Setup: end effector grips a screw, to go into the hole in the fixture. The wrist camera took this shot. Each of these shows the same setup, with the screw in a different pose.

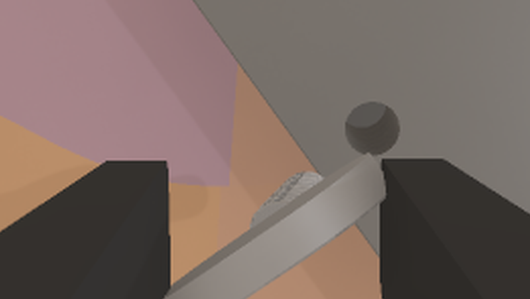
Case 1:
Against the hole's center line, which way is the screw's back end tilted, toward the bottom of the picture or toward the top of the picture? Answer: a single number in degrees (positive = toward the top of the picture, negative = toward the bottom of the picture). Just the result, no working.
7

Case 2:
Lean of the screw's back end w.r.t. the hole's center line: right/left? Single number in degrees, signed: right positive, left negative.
-8

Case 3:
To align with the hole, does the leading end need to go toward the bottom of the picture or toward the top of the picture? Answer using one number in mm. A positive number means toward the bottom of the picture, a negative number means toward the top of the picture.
-8.2

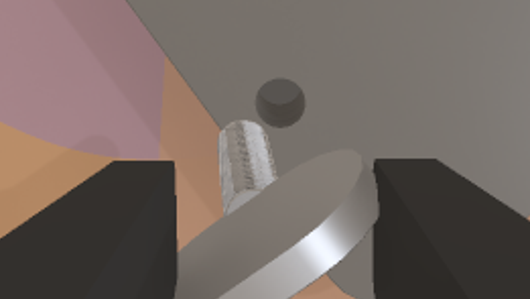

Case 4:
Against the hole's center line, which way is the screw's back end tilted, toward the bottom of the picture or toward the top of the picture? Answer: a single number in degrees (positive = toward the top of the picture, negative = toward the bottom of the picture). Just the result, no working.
-5

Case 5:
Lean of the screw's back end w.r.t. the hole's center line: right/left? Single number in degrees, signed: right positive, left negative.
4

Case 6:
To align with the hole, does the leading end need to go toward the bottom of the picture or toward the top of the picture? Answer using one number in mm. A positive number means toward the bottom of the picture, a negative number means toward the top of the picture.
-1.3

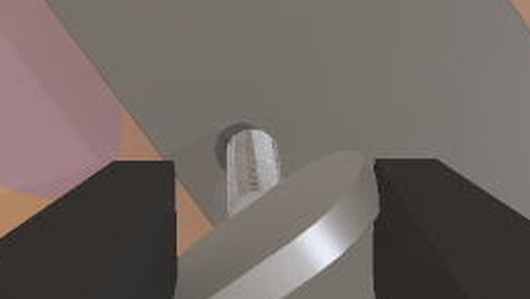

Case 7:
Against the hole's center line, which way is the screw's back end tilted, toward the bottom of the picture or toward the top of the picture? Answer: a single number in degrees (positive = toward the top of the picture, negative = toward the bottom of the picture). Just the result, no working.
-2

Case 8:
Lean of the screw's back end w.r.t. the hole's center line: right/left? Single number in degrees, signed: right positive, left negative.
2

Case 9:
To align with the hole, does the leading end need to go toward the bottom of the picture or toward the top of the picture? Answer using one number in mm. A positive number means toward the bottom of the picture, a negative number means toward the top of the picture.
1.9

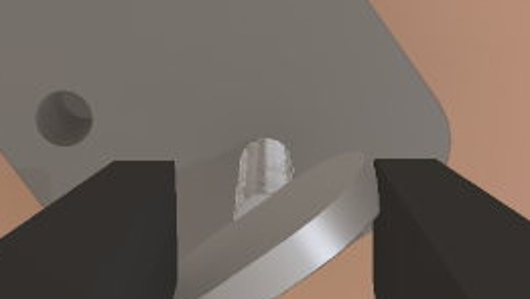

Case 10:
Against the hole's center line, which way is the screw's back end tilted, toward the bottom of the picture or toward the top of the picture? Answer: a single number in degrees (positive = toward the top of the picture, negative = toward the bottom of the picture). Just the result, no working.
0

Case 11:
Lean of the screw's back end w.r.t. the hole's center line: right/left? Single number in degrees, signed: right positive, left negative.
0

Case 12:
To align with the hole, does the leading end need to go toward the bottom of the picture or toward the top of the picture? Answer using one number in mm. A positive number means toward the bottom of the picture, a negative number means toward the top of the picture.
-6.1

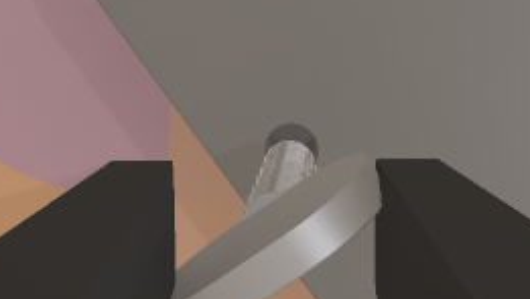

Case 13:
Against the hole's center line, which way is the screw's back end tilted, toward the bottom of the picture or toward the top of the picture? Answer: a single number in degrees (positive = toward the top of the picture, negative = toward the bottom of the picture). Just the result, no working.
0

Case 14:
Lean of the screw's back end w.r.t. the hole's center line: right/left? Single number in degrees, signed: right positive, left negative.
-3

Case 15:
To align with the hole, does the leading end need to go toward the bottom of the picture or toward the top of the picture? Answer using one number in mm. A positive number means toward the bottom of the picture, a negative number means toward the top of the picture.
0.1

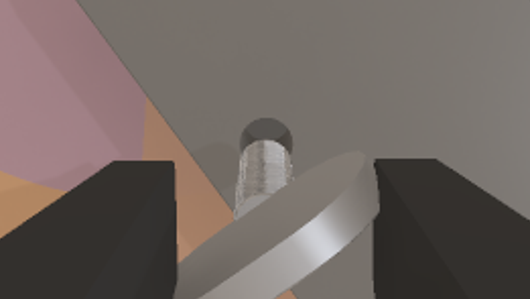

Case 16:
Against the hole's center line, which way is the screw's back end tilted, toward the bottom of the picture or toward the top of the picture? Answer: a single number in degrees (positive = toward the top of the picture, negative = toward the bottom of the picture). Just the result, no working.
0

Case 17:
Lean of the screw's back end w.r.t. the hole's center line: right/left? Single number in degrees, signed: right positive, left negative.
0

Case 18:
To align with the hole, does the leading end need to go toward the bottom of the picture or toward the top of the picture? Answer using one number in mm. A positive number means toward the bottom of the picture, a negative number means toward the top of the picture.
0.0

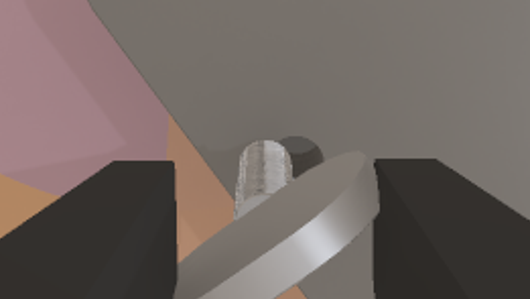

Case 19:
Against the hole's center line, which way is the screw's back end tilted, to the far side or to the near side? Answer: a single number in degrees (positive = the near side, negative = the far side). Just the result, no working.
2

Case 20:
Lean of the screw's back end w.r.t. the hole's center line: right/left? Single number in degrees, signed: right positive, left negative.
2
